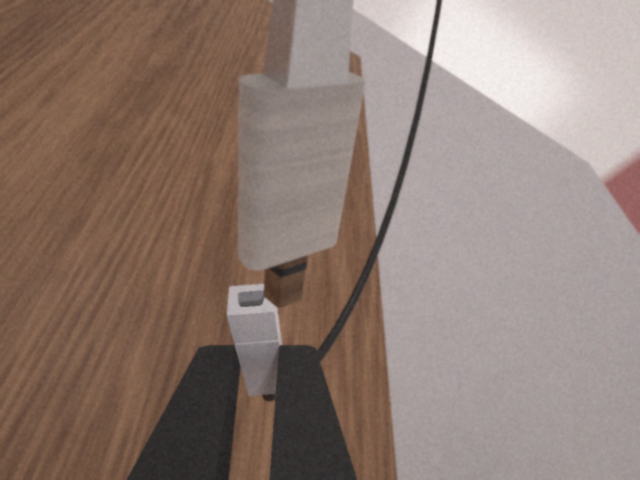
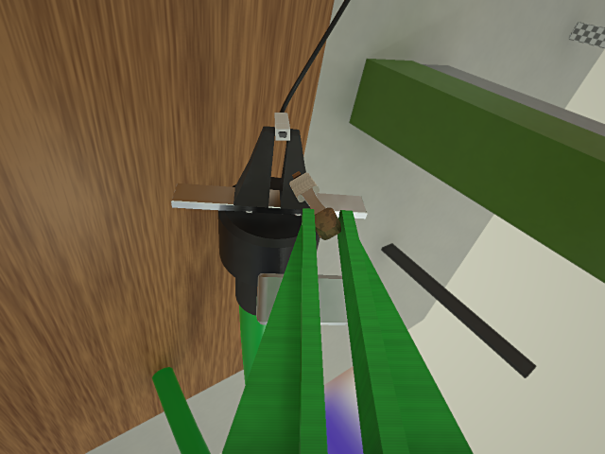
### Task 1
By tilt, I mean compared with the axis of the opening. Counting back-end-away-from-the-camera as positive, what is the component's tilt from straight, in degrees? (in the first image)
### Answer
5 degrees
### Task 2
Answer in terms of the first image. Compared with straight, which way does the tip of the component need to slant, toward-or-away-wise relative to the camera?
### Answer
Away from the camera
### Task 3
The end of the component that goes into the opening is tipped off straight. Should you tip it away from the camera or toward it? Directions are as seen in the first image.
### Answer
away
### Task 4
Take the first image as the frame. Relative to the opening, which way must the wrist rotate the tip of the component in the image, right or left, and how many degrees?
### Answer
Right, 9 degrees
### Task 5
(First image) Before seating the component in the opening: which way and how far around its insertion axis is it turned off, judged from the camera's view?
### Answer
counterclockwise 29°
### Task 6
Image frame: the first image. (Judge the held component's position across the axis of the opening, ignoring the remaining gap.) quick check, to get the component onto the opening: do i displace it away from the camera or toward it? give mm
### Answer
away from the camera, 16.3 mm
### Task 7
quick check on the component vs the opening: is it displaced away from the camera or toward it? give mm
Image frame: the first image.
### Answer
toward the camera, 16.3 mm
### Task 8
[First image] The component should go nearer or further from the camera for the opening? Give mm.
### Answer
Further, 16.3 mm.
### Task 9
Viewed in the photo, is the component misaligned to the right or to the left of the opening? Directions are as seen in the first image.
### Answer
Right
